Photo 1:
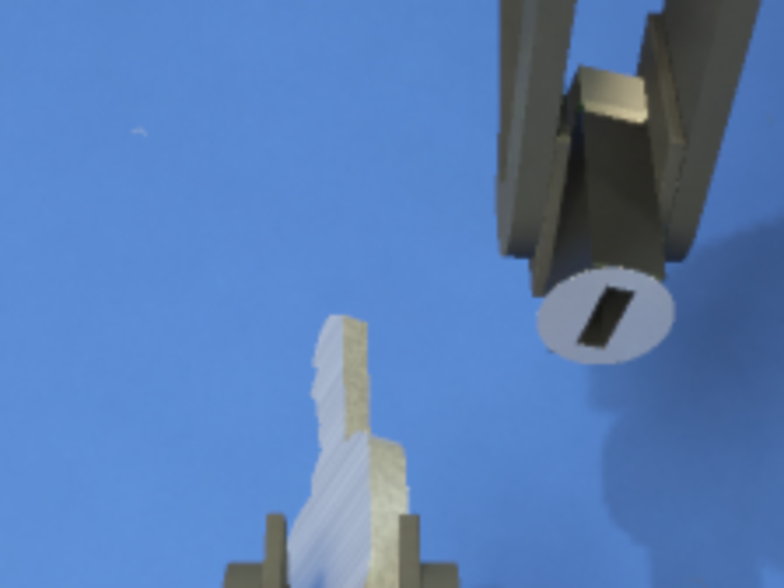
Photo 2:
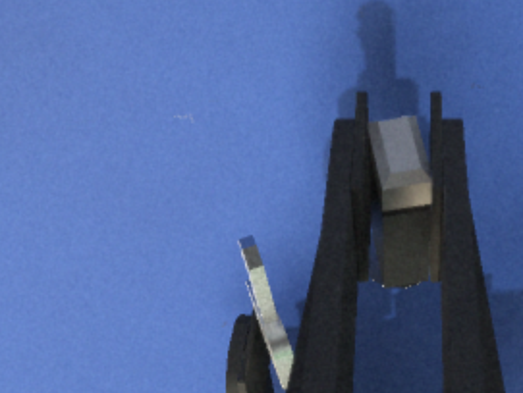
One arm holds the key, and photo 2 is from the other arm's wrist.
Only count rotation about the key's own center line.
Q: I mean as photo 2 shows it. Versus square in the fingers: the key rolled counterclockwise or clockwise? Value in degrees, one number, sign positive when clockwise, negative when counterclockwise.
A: -25
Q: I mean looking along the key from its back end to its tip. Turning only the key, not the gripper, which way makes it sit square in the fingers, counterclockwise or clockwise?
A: counterclockwise
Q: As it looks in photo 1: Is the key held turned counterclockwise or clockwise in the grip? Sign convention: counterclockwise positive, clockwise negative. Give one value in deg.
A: -25
